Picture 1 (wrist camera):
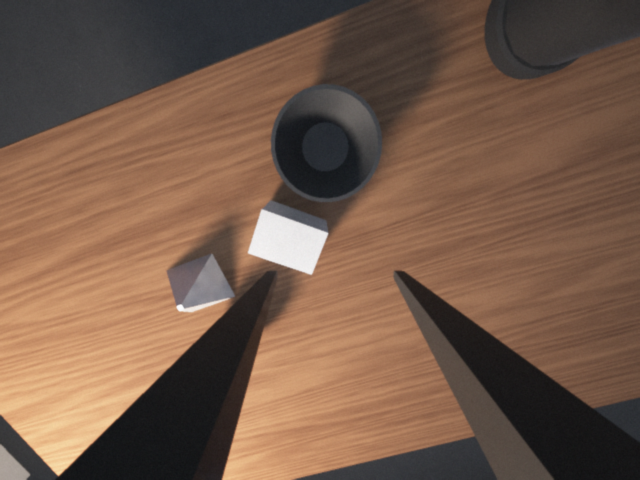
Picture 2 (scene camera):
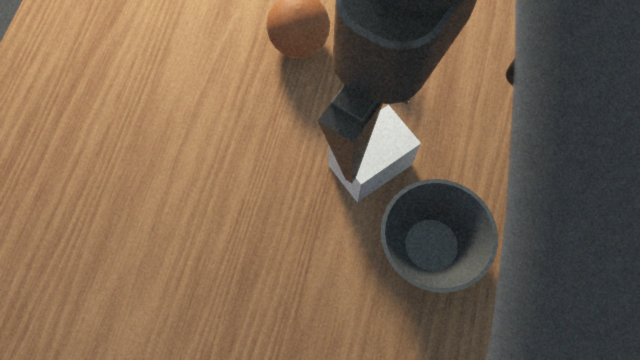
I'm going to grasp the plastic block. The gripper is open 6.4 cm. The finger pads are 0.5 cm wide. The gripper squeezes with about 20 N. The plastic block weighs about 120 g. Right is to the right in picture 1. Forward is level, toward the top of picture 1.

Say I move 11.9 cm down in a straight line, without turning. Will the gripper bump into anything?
Yes
